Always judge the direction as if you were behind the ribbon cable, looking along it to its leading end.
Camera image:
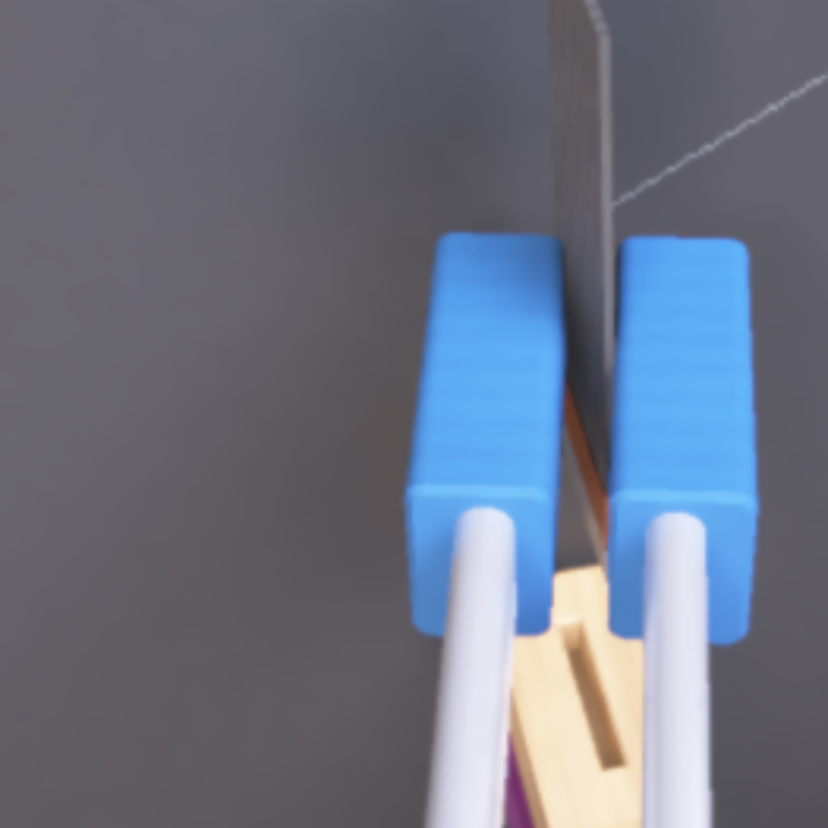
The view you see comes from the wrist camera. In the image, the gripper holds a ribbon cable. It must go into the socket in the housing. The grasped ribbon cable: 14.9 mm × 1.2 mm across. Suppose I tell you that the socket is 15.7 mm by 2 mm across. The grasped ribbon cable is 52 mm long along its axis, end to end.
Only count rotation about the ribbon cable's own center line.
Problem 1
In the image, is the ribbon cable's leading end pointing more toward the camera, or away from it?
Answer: Away
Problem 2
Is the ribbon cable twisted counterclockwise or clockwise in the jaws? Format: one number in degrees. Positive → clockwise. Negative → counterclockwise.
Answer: -15
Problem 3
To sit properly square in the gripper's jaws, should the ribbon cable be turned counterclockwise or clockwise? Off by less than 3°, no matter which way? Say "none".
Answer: Clockwise
